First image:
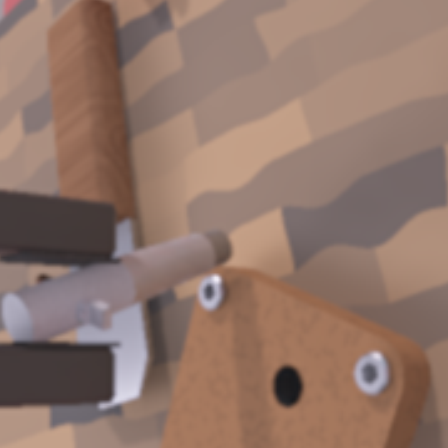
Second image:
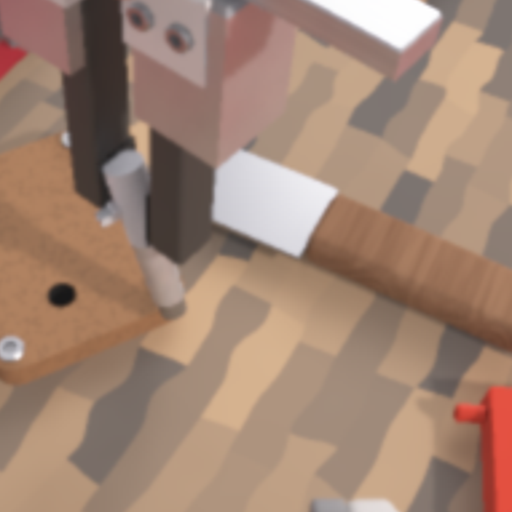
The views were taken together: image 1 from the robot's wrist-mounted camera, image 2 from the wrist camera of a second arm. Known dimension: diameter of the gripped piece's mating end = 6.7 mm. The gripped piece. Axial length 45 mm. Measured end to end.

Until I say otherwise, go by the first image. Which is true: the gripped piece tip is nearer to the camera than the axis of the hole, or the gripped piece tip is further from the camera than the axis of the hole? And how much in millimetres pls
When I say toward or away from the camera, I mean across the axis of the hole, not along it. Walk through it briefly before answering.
The first image: tip at (220, 246), hole at (287, 386)
The second image: tip at (173, 310), hole at (61, 294)
Let g be the gap along the axis, d the offset away from the first image's camera, and s the offset downward in the first image
s ≈ -24.8 mm
In the first image it looks 11.3 mm out along the axis: 0.69 g + 0.72 d + 0.09 s = 11.3
In the second image it looks 26.0 mm across the axis (right is positive): 0.84 d - 0.55 s = 26.0
Solving: g = 4.3 mm, d = 14.7 mm
Final answer: further, 14.7 mm
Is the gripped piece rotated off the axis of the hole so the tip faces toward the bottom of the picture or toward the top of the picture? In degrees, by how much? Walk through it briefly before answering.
Tip at (220, 246)
30 mm back along its center line: (92, 293)
If it were straight, that would be at (83, 231)
The difference has a component of 61.2 px toward the bottom of the picture
At about 6.1 px/mm, that's 61.2 / 6.1 = 10.0 mm
Its rear end leans asin(10.0 / 30) = 19° that way, so its tip points toward the top of the picture
Final answer: up, 19°
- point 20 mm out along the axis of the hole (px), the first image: (201, 389)
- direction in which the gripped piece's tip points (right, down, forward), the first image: [0.69, -0.33, 0.64]
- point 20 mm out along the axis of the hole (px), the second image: (54, 247)
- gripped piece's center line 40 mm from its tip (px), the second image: (129, 180)
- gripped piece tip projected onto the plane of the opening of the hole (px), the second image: (173, 319)
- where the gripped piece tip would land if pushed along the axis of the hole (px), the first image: (236, 248)
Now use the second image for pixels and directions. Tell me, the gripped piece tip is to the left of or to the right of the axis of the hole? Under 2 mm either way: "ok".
right
